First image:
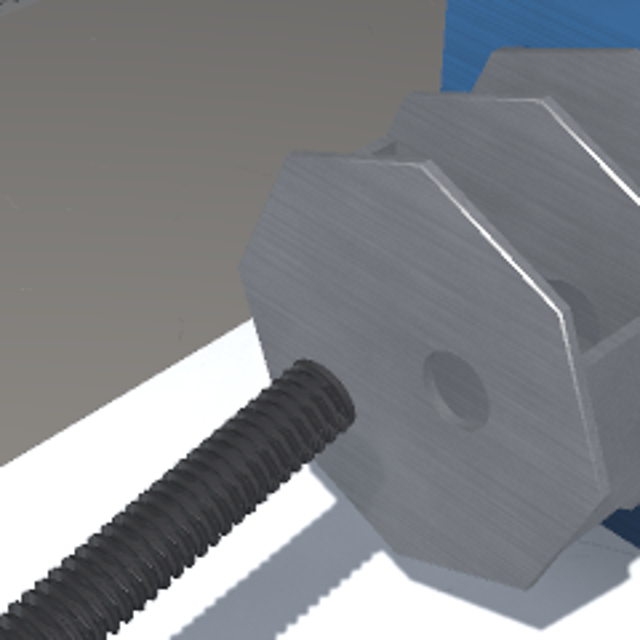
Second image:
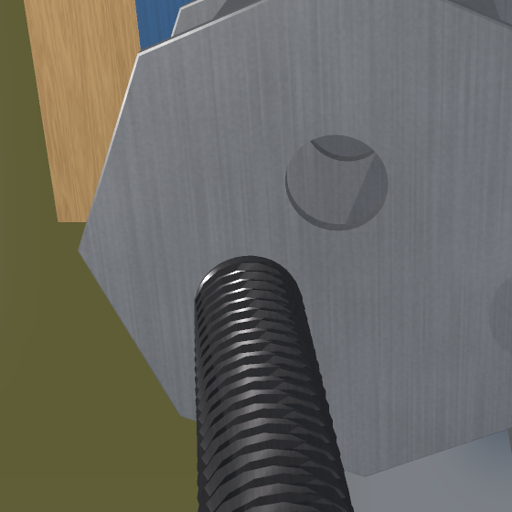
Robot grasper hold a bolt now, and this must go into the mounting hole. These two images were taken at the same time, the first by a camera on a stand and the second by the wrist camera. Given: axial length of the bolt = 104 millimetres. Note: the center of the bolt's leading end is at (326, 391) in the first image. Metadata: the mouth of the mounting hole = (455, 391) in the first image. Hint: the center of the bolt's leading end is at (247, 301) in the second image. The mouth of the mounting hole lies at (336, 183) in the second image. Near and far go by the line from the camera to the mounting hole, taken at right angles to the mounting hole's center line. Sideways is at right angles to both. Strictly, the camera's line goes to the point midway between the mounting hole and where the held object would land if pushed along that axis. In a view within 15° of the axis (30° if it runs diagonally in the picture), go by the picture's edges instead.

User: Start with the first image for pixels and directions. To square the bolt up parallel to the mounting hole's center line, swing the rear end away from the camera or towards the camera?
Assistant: towards

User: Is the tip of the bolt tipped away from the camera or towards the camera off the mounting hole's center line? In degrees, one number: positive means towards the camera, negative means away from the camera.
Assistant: 8

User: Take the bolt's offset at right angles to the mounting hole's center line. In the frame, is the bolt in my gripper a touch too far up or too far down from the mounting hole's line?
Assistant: up

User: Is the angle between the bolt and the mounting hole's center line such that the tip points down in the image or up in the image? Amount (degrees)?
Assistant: up, 8°

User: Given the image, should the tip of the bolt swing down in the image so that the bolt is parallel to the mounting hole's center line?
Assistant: yes
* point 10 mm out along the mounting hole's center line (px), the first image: (420, 414)
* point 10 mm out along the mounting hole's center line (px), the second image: (333, 207)
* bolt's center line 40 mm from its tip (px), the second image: (269, 462)
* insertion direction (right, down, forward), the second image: [0.00, -0.44, 0.90]
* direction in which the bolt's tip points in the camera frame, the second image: [-0.20, -0.41, 0.89]
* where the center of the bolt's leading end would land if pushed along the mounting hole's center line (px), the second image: (270, 223)
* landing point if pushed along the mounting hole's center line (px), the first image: (431, 326)
